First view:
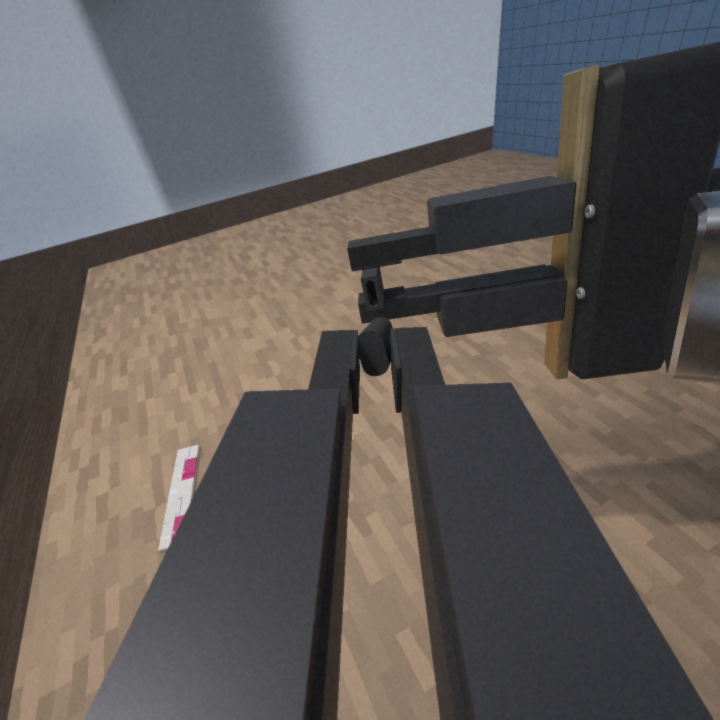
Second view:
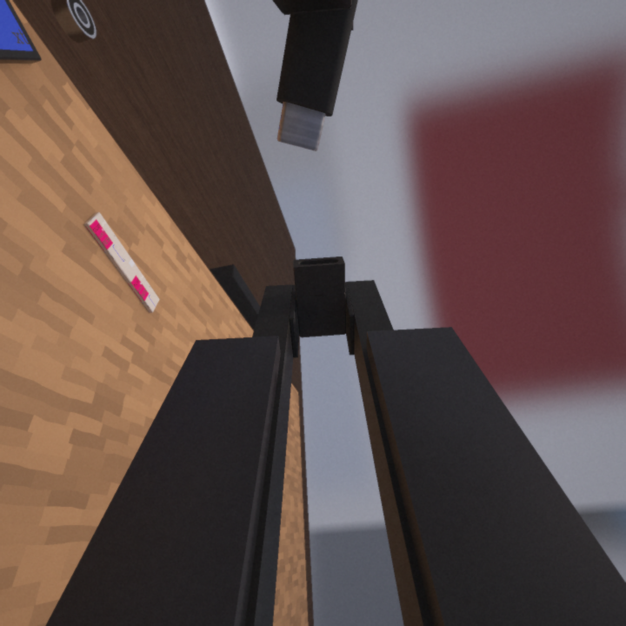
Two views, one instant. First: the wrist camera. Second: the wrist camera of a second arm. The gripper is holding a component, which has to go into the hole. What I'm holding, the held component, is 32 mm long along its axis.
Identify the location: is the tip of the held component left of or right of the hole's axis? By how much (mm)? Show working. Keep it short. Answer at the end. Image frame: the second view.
Leading end at [297, 146], hole at [318, 261]
Gap along the axis ≈ 31.0 mm
Pushed straight in, it lands at [306, 269]
Its miss has a component of 12.7 px left
Scale that way ≈ 3.47 px/mm
Offset = 12.7 / 3.47 = 3.7 mm
Answer: 3.7 mm left
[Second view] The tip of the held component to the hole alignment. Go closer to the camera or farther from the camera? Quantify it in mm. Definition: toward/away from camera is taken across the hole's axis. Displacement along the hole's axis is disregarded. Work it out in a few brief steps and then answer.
The second view: leading end at [297, 146], hole at [318, 261]
The first view: leading end at [386, 332], hole at [372, 293]
Let g be the gap along the axis, d the offset away from the second view's camera, and s the offset to the right in the second view
s ≈ -3.7 mm
In the second view it looks 27.5 mm out along the axis: 0.95 g + 0.32 d + 0.01 s = 27.5
In the first view it looks 6.5 mm across the axis (right is positive): -0.96 d - 0.28 s = 6.5
Solving: g = 30.9 mm, d = -5.7 mm
Answer: 5.7 mm farther
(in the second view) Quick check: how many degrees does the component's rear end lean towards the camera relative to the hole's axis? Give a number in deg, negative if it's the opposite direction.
-4
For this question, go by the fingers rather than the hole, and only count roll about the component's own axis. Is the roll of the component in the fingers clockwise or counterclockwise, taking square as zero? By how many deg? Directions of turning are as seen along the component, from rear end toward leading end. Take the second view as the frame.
13 degrees counterclockwise
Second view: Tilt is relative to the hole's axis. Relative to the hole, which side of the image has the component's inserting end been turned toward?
Left
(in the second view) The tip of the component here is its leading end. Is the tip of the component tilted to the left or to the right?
The tip is tilted to the left.
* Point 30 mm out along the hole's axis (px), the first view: [368, 324]
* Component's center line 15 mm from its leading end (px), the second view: [311, 72]
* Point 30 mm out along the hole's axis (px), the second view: [312, 149]
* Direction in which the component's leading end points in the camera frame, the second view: [-0.23, 0.90, 0.38]
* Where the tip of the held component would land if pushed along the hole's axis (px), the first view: [386, 299]
